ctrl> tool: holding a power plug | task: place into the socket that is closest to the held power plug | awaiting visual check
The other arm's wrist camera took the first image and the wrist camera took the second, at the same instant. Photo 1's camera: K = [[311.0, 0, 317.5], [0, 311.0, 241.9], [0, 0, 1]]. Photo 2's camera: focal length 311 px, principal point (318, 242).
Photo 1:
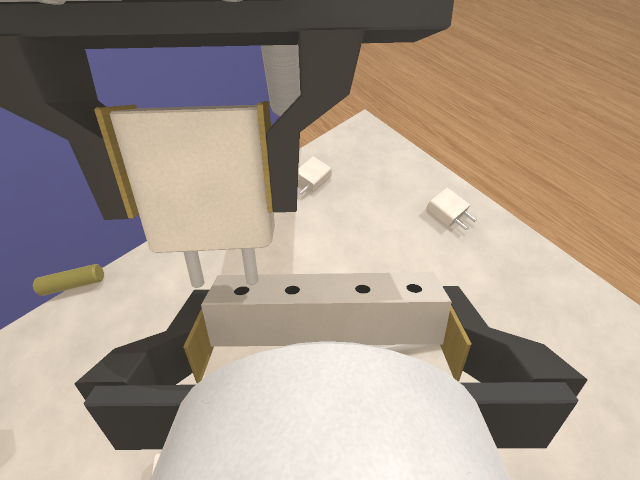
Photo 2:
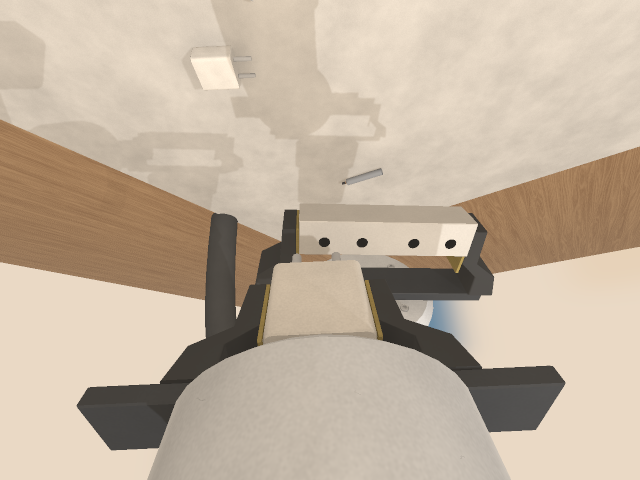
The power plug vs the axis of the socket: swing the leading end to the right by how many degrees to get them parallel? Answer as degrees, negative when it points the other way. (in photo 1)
0.0

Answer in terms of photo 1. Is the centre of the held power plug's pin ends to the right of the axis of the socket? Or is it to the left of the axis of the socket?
Left

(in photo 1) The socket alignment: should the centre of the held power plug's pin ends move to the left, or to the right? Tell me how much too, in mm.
Right, 14 mm

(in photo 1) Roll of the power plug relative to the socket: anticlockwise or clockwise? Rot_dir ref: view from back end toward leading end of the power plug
Anticlockwise

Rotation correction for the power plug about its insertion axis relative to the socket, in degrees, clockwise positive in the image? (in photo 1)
+4.0

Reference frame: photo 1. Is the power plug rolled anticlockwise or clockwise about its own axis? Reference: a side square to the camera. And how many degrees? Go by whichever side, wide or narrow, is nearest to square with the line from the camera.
Clockwise, 17.0°

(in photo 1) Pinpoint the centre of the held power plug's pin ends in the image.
(225, 283)

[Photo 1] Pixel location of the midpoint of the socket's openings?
(267, 290)

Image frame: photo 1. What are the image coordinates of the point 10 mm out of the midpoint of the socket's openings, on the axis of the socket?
(264, 267)

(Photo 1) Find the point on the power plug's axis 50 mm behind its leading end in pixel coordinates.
(198, 135)

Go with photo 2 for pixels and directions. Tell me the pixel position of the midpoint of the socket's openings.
(343, 242)

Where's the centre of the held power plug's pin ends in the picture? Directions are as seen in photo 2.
(316, 255)

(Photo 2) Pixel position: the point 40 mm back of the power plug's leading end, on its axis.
(319, 315)

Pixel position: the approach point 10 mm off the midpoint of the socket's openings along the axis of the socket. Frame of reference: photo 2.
(345, 253)

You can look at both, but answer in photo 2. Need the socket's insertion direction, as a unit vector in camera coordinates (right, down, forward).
[-0.03, -0.53, 0.85]

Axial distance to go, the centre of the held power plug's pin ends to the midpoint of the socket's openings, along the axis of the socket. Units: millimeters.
6 mm

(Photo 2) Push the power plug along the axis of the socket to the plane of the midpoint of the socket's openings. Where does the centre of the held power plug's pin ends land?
(316, 249)

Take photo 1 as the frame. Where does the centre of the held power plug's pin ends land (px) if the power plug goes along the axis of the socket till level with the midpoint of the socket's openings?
(228, 297)

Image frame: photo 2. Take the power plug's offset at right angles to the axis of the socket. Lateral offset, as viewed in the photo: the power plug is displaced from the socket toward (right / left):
Left

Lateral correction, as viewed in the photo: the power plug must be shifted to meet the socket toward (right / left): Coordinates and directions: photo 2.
Right
